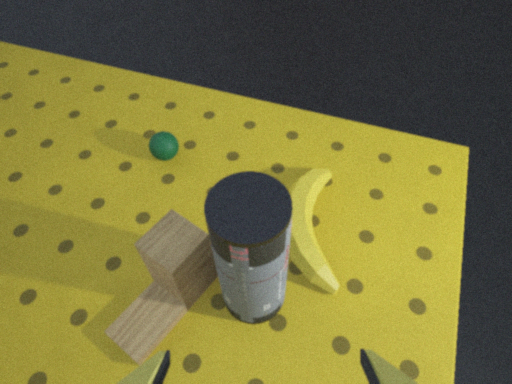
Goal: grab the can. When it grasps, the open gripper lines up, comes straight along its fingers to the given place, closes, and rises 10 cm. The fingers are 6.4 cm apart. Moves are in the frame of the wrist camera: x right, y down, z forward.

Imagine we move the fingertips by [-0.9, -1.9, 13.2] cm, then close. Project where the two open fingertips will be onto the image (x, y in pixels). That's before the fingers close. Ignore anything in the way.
[199, 246] and [294, 245]

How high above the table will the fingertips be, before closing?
9.1 cm

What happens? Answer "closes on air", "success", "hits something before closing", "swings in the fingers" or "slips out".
success

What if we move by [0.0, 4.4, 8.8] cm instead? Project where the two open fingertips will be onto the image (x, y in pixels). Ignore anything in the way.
[204, 369] and [318, 368]

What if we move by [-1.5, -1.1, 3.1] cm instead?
[150, 300] and [303, 298]

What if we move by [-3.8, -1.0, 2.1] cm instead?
[85, 309] and [247, 307]

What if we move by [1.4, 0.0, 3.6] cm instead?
[220, 321] and [369, 320]

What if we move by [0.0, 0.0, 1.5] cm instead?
[179, 340] and [349, 338]

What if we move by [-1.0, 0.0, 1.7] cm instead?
[154, 338] and [322, 336]

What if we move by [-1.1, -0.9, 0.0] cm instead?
[137, 330] and [326, 328]
